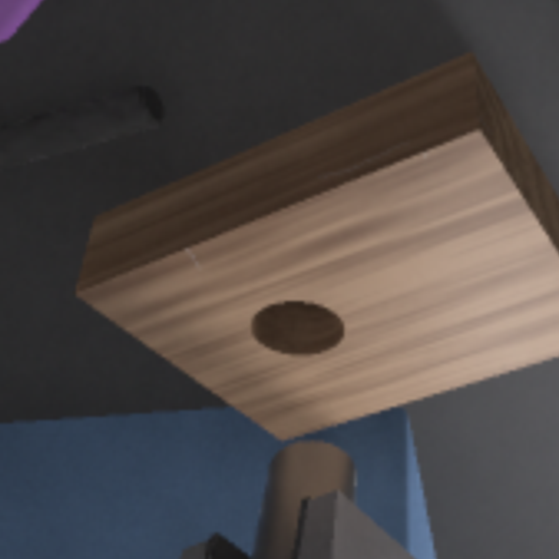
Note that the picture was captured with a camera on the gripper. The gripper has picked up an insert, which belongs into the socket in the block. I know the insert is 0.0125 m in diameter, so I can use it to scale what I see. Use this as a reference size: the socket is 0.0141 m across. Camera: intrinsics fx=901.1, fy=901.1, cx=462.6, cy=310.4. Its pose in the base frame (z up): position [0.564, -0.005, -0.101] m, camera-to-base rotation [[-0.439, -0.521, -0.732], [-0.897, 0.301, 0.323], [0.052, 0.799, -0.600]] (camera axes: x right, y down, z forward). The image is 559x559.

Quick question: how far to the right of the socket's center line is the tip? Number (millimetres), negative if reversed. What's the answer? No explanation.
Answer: 3.4

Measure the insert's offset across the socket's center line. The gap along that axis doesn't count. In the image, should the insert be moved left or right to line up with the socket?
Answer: Left

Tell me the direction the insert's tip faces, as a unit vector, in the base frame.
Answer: [-0.33, 0.17, -0.93]

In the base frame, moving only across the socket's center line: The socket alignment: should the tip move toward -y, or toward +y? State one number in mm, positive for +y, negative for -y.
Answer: -0.1

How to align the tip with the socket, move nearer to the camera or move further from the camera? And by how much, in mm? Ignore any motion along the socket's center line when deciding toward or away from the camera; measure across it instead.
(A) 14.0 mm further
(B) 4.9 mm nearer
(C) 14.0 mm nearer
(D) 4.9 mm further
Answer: B

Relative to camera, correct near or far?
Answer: Near

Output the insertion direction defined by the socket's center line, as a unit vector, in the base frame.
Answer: [0.00, 0.00, -1.00]

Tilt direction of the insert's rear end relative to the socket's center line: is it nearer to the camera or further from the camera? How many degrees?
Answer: 21.5 degrees nearer

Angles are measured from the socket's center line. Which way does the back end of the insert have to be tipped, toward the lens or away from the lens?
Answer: Away from the lens
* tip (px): (312, 474)
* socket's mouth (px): (298, 329)
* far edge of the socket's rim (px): (296, 355)
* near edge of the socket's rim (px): (299, 301)
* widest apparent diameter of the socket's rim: 94 px
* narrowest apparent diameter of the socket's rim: 54 px
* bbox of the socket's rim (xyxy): [250, 301, 344, 355]
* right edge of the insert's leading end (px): (356, 478)
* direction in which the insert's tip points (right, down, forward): [-0.05, -0.52, 0.85]

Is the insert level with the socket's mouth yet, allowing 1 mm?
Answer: no
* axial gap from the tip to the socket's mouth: 21.7 mm
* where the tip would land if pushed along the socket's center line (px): (319, 348)
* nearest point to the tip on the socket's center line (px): (288, 458)
